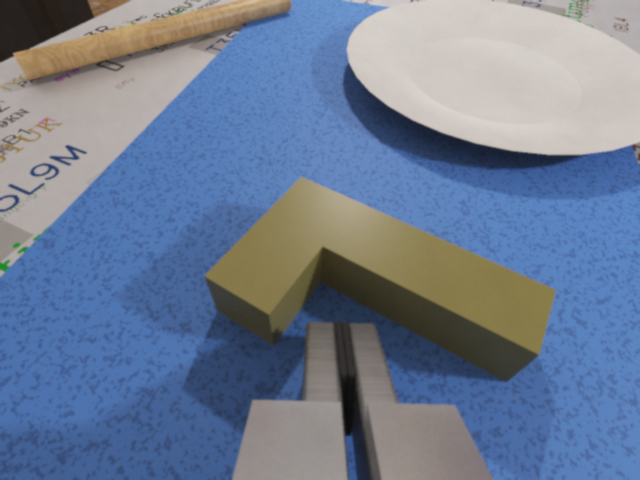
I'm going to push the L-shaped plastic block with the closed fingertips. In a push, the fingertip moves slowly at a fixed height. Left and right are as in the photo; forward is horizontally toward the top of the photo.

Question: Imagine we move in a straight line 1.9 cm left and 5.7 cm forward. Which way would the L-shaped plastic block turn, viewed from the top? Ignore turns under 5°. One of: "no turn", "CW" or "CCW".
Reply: CW
